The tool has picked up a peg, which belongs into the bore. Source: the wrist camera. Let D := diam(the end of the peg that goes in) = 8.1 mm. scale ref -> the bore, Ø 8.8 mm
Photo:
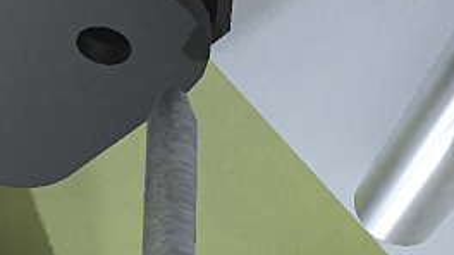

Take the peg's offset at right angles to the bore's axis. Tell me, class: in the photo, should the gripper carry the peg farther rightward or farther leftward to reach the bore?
It should carry it farther leftward.

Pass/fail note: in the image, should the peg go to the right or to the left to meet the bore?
To the left

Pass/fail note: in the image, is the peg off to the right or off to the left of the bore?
Off to the right

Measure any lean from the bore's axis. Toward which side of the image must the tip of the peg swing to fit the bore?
Right

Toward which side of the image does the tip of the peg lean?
Left

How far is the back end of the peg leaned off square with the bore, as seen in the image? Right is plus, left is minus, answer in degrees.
4°

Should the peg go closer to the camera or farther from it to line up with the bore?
Closer
